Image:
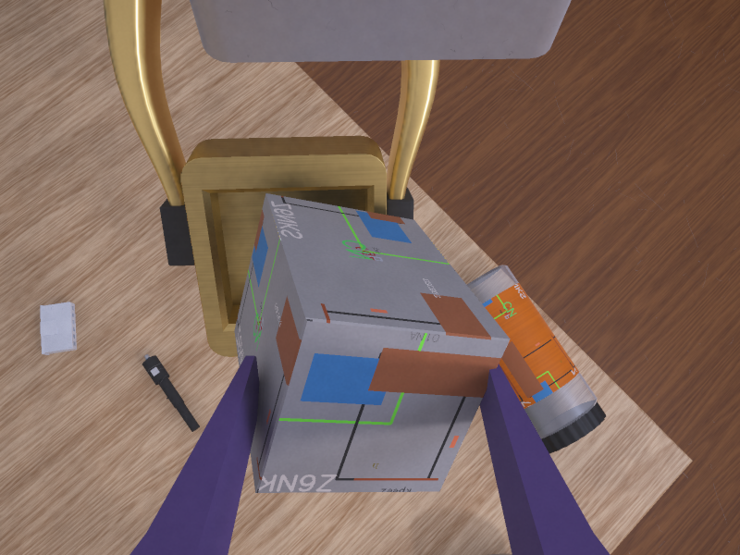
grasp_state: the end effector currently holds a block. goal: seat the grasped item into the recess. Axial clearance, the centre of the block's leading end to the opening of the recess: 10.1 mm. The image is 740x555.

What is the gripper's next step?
Swing the block's tail end 11° left, pivoting on its leading end. Roll it 17° counterclockwise, as seen from its tail end. Move the block 10 mm left and 1 mm farther from the camera. Then guide it straight in.
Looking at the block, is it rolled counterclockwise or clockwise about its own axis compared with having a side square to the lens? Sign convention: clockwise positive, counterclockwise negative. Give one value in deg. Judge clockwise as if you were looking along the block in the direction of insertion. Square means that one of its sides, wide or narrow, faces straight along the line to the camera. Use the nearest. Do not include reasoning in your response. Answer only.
34
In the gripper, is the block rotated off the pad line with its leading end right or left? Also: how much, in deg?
left, 15°
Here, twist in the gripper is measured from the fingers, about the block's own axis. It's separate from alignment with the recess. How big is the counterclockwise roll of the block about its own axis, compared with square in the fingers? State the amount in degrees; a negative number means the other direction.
-17
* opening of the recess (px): (294, 262)
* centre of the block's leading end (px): (323, 274)
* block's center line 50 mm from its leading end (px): (360, 365)
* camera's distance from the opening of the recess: 21.1 cm
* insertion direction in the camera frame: [-0.07, -0.50, 0.87]
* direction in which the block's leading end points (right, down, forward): [-0.26, -0.48, 0.84]
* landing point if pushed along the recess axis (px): (323, 260)
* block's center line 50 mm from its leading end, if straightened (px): (324, 368)
